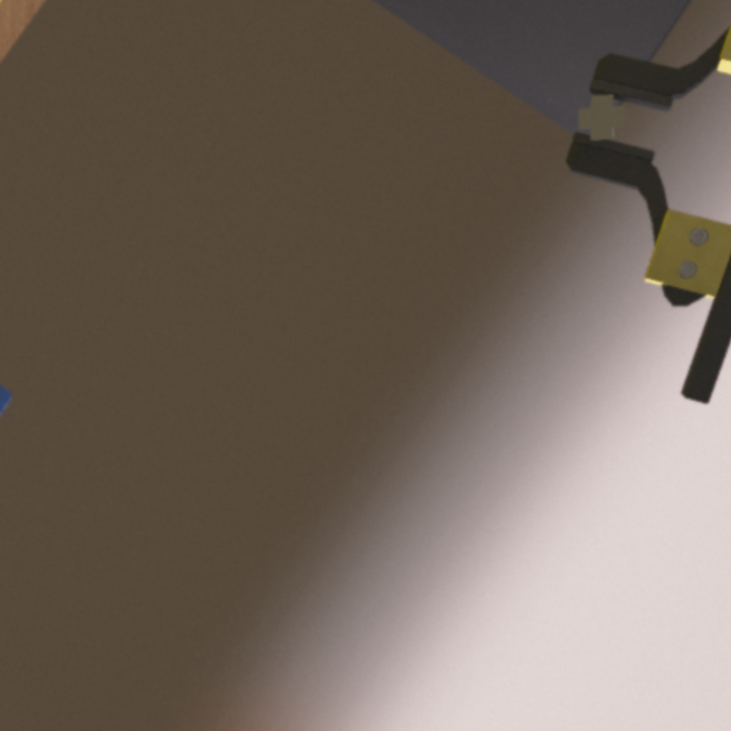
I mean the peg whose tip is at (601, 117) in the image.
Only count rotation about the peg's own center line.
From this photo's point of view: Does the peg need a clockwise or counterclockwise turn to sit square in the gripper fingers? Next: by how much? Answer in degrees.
clockwise, 17°
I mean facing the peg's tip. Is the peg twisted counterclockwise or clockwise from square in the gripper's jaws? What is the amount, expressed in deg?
counterclockwise, 17°
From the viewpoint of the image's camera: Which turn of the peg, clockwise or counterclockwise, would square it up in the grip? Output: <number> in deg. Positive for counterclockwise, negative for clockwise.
-17
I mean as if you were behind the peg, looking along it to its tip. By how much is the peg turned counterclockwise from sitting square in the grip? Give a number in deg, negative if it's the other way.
-17
